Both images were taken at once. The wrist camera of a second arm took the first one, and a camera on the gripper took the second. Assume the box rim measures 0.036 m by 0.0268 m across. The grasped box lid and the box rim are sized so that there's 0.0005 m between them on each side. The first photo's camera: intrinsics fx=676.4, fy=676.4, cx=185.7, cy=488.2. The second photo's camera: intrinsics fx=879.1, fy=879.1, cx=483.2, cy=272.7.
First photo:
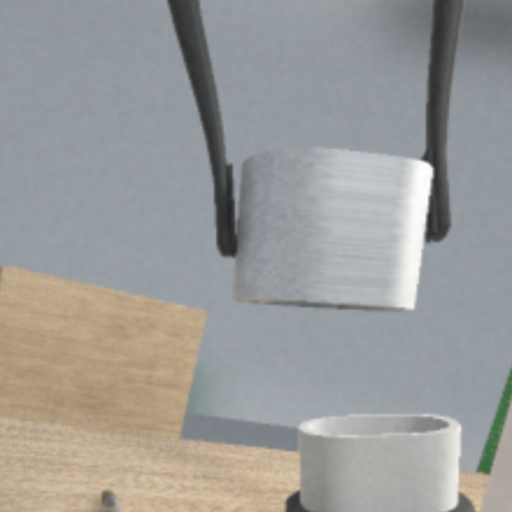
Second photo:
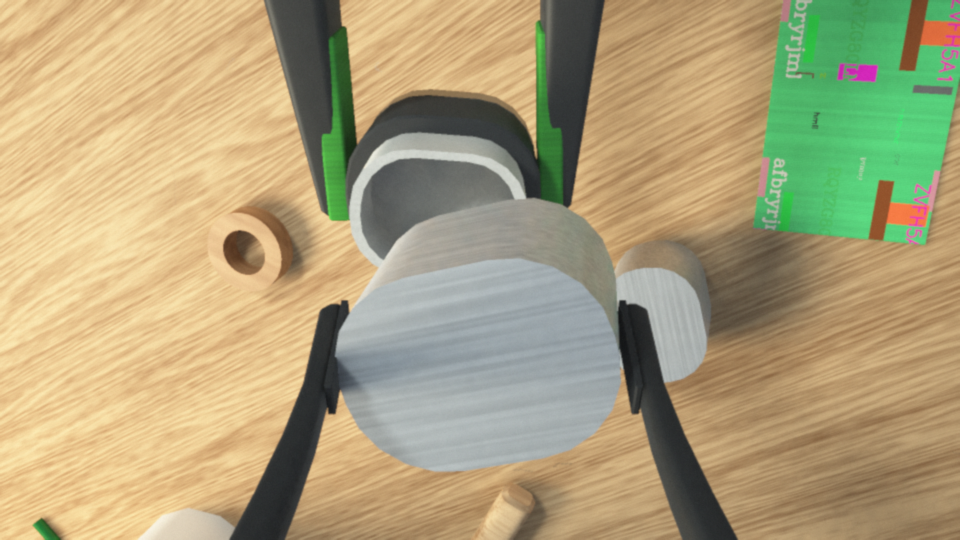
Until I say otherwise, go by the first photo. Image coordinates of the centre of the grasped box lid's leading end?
[321, 305]
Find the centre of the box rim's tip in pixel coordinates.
[377, 424]
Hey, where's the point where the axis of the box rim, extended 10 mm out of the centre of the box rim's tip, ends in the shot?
[377, 381]
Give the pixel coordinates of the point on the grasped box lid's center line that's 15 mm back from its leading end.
[328, 238]
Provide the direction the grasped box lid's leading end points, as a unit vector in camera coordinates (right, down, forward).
[-0.06, 0.97, 0.24]
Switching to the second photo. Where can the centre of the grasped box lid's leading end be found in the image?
[497, 293]
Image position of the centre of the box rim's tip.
[438, 216]
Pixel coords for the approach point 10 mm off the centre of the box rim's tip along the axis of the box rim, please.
[435, 231]
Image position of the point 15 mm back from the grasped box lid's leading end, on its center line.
[487, 328]
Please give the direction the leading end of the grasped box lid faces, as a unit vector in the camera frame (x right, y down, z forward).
[0.12, -0.36, 0.92]
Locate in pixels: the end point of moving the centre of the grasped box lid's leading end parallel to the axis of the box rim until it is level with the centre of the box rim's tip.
[496, 245]
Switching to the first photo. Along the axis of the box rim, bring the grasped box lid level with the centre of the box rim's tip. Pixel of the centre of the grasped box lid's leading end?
[322, 422]
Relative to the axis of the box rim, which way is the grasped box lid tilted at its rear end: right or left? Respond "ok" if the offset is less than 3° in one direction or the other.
Right
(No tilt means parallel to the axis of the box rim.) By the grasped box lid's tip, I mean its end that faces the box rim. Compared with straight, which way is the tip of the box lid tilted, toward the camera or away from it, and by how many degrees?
Toward the camera, 3°
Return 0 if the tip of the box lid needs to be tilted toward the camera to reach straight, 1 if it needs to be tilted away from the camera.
1
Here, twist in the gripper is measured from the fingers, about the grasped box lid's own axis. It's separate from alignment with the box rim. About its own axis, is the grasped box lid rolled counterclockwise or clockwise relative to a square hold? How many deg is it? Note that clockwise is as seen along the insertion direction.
15° counterclockwise
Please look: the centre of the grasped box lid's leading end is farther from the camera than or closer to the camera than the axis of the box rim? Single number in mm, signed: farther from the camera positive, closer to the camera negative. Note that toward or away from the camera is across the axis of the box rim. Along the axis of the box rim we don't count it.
+3.8
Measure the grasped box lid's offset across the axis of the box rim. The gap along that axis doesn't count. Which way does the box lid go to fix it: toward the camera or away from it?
Toward the camera, 3.8 mm.
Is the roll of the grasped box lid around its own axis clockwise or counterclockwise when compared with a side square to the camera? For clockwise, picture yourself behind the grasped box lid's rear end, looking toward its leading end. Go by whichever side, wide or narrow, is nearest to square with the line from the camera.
Counterclockwise
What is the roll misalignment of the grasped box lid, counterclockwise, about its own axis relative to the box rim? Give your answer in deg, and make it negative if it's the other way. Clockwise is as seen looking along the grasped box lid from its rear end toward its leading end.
+19
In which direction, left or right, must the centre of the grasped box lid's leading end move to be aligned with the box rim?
Right
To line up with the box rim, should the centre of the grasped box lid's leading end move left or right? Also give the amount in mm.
12.7 mm right
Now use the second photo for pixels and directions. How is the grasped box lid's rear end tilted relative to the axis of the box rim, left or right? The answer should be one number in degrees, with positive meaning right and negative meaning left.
-6
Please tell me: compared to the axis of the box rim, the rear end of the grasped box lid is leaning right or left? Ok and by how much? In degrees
6° left
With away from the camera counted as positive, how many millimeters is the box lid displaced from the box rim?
5.0 mm
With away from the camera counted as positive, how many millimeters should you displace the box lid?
-5.0 mm
